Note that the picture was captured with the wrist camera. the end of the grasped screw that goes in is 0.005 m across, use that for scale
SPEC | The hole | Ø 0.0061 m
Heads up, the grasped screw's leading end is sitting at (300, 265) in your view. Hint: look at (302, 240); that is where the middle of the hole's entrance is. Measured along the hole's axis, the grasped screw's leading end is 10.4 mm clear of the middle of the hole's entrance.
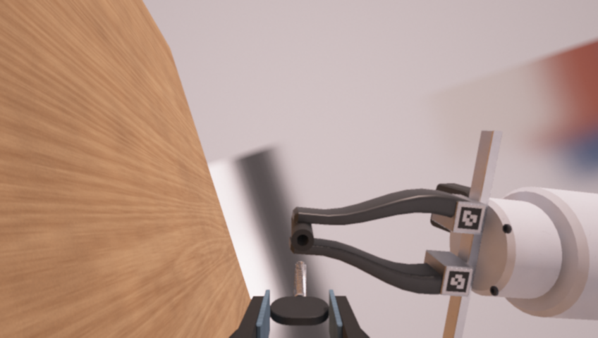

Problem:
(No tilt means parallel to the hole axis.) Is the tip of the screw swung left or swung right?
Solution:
It's swung right.
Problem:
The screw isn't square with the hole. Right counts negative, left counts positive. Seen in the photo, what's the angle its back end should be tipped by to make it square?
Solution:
-2°
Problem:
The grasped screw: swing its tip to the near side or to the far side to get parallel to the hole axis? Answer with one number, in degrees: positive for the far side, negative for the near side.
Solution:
-3
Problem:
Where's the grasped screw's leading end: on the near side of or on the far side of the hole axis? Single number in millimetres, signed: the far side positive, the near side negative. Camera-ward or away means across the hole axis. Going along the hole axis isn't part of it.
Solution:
9
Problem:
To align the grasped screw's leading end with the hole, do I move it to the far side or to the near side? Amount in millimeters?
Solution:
Near side, 9 mm
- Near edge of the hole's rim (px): (302, 234)
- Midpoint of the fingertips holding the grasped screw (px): (299, 309)
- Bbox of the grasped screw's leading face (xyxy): [295, 260, 305, 270]
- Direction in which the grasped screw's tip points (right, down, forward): [0.02, -0.08, 1.00]
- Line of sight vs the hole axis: 21°
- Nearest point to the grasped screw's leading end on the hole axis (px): (303, 248)
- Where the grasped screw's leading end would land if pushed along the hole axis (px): (300, 256)
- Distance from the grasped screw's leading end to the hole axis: 9 mm
